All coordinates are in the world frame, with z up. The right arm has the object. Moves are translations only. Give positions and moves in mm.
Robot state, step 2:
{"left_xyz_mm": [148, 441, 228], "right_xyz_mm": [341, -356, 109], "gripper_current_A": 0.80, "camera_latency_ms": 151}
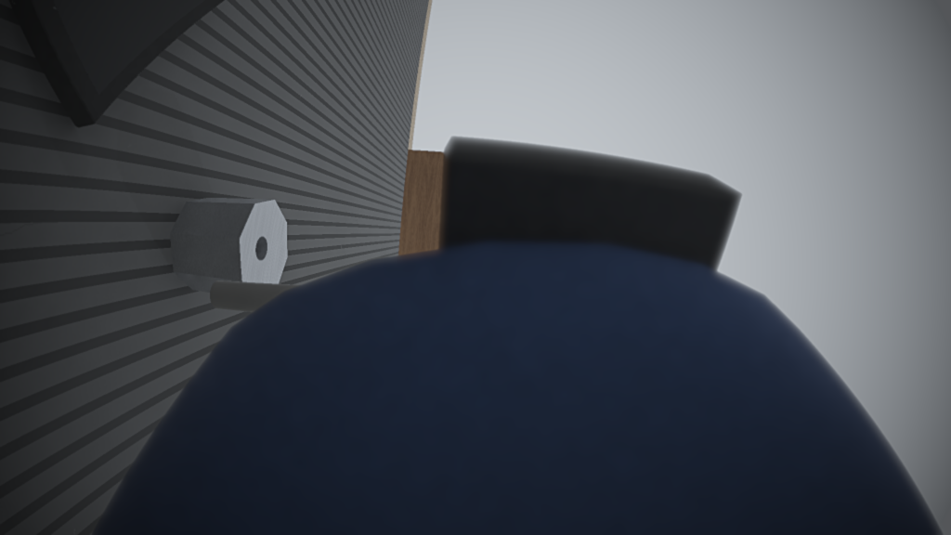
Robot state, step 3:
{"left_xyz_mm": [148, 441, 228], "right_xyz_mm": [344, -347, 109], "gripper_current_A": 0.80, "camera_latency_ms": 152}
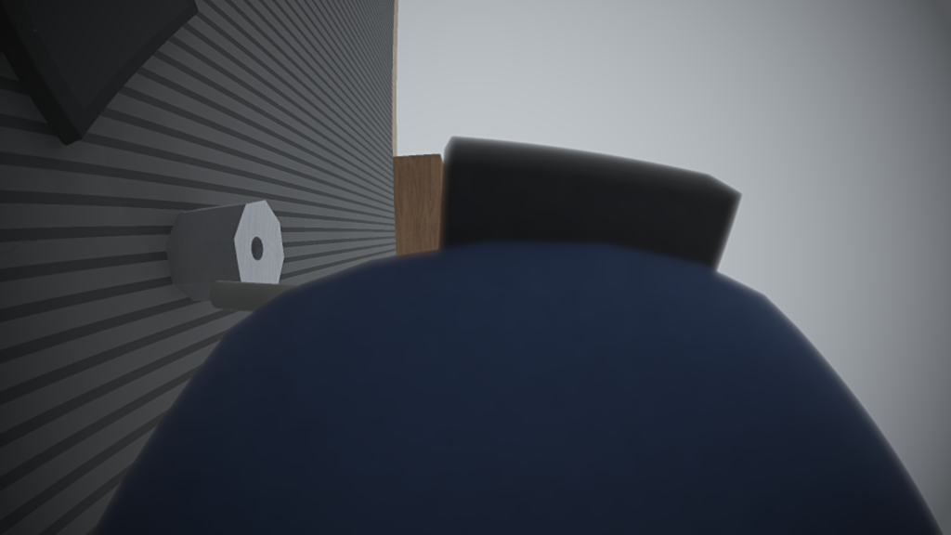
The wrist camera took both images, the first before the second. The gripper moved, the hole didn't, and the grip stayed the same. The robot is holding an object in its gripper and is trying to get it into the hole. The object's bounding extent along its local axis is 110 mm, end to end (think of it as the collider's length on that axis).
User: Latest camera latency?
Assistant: 152 ms
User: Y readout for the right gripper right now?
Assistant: -347 mm
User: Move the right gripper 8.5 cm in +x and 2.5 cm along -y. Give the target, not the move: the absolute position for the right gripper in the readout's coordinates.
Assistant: [429, -372, 109]
